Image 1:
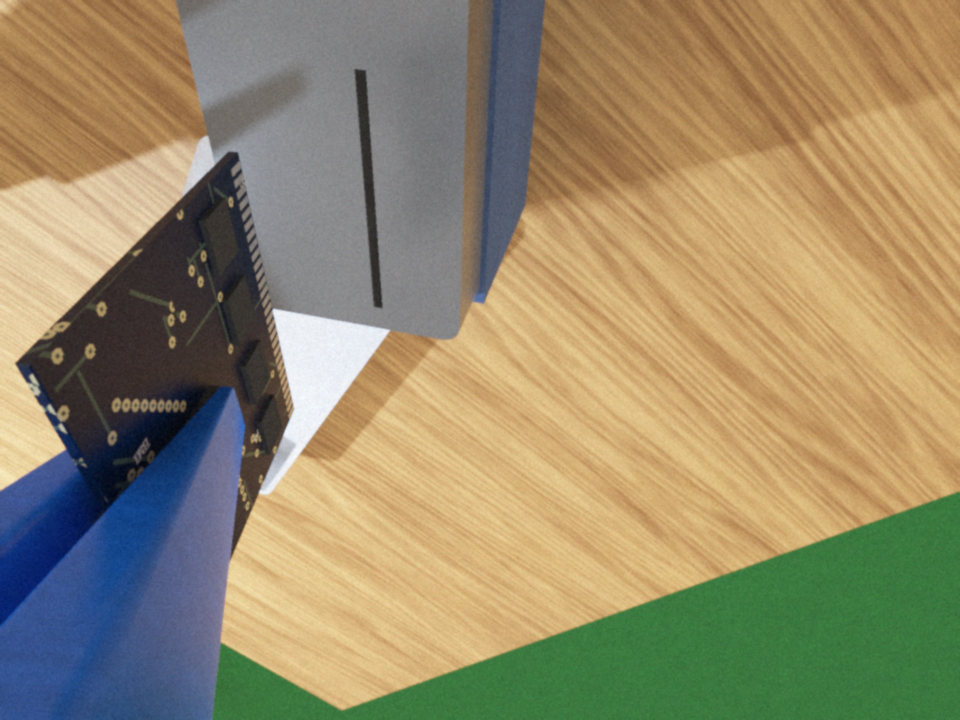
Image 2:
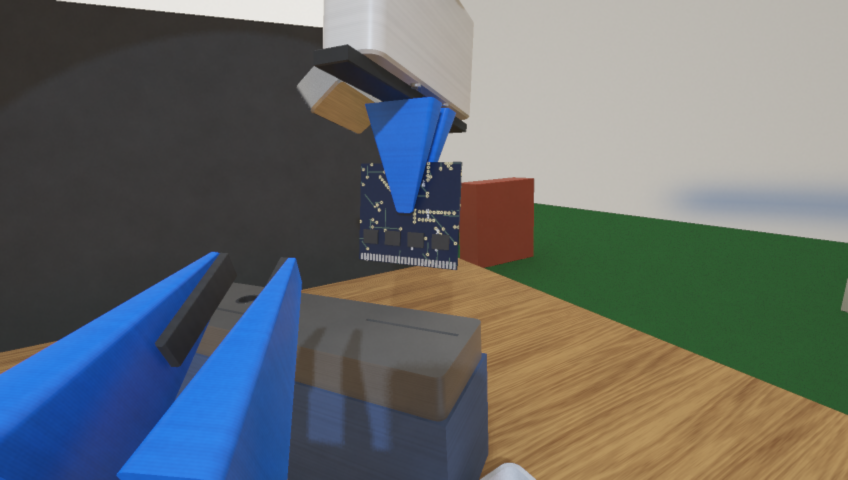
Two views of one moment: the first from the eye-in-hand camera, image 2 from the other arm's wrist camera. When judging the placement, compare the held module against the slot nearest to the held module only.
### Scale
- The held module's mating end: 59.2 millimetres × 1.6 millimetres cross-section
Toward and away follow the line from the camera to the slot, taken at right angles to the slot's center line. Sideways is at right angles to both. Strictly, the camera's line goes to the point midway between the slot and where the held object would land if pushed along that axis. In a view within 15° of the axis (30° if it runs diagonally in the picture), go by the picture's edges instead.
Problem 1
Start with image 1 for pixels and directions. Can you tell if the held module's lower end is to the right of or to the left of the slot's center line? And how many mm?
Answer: Left, 2.2 mm
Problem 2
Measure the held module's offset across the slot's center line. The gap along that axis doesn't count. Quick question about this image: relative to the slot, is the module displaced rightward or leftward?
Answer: It's displaced leftward.
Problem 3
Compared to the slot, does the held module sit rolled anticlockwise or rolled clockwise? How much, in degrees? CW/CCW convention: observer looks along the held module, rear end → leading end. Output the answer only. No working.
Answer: 0°
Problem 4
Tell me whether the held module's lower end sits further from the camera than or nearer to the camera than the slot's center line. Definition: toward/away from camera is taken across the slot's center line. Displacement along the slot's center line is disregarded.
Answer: Further
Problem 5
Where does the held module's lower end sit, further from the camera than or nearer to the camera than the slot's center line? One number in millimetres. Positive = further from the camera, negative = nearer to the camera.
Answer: 6.5
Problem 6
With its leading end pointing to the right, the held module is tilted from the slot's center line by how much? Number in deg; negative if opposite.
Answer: -8
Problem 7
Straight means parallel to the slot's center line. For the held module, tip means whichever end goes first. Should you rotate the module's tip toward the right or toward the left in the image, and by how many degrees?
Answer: Toward the right, 8°
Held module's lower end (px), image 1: [267, 300]
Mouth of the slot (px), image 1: [370, 204]
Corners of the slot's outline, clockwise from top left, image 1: [354, 69], [365, 70], [382, 308], [373, 306]
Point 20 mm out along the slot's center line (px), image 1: [336, 242]
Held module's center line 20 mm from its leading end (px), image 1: [228, 367]
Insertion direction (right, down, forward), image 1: [0.23, -0.61, 0.76]
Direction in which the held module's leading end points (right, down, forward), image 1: [0.06, -0.64, 0.76]
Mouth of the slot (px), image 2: [409, 326]
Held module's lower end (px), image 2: [405, 264]
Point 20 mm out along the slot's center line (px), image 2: [407, 294]
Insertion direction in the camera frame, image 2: [0.05, 0.97, 0.23]
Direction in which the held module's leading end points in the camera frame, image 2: [-0.04, 1.00, 0.09]
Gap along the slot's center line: 40.1 mm
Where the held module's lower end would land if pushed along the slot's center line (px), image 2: [410, 332]
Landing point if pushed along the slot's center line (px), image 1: [348, 213]
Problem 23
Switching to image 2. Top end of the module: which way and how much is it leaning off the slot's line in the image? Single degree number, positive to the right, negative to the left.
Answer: 6°
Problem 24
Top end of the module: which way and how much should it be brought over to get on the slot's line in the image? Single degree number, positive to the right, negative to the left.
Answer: -6°
